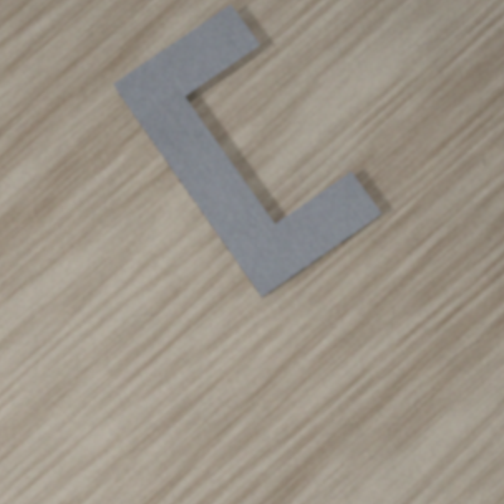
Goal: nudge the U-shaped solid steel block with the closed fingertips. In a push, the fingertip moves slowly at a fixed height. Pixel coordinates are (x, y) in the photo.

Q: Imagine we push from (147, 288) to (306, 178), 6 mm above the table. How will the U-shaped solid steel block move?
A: It slides, and turns counterclockwise by about 35° (seen from above).
